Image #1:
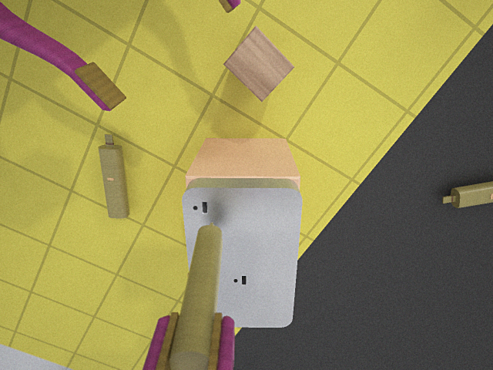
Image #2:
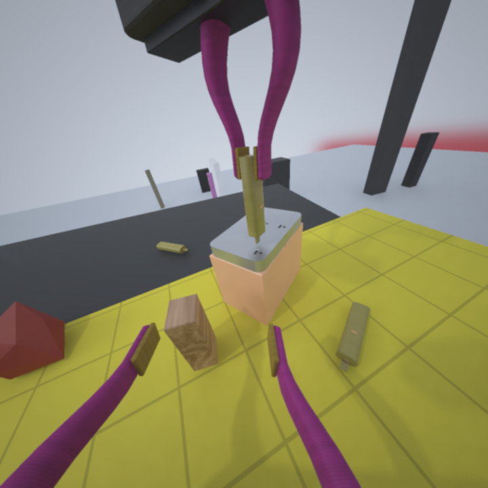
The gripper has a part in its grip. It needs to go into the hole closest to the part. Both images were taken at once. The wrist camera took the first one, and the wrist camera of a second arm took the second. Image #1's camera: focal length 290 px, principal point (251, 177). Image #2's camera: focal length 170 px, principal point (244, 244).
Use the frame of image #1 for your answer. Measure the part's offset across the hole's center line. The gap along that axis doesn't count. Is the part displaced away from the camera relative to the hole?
Yes
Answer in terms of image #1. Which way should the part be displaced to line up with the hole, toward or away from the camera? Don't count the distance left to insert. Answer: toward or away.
toward
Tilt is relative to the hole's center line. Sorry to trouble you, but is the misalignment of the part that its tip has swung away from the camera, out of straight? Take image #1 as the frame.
No
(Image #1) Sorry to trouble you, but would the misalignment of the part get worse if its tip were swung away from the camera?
No
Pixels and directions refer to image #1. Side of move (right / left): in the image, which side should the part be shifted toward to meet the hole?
Left
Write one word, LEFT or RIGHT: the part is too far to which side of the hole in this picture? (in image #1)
RIGHT
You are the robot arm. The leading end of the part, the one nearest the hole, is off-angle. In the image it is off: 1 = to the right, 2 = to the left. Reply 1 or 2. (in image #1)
2
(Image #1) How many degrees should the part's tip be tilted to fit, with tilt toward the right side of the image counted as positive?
3°
